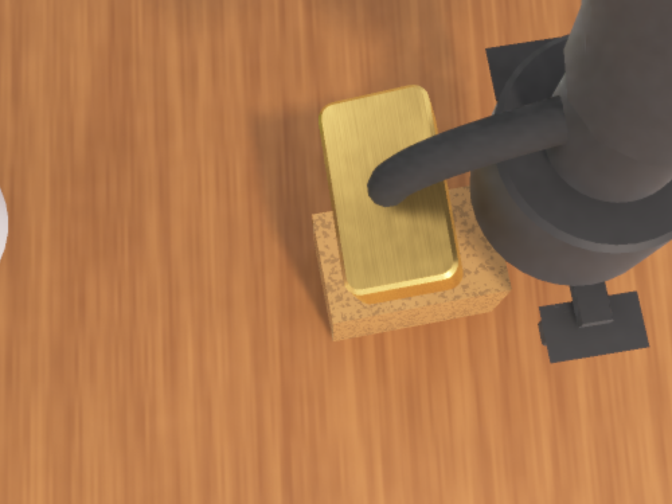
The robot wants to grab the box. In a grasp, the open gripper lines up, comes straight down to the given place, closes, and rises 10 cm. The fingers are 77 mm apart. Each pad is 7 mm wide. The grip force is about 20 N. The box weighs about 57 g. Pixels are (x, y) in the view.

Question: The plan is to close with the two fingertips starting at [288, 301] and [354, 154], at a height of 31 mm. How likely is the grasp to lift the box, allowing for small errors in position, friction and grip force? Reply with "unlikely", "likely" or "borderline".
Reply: unlikely
